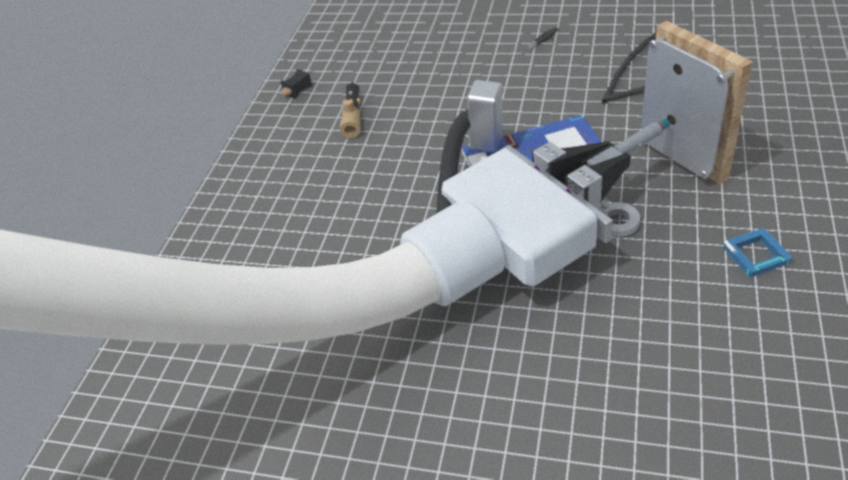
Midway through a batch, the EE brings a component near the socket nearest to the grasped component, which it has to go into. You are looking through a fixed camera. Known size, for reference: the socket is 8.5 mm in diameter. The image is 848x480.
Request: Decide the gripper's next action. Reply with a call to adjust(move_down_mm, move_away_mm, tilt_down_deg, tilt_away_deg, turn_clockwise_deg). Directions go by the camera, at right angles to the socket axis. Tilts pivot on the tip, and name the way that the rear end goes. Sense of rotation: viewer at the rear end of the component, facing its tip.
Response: adjust(0.0, 0.0, 0, 0, 0)
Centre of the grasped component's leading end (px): (666, 122)
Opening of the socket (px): (671, 119)
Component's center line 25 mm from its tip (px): (643, 136)
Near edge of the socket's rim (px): (674, 117)
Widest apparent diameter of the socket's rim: 11 px
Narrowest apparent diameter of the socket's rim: 7 px
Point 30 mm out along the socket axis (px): (643, 136)
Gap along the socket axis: 5 mm
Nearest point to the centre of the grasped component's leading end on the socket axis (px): (666, 122)
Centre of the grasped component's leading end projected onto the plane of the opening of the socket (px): (671, 119)
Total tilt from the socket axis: 0 degrees
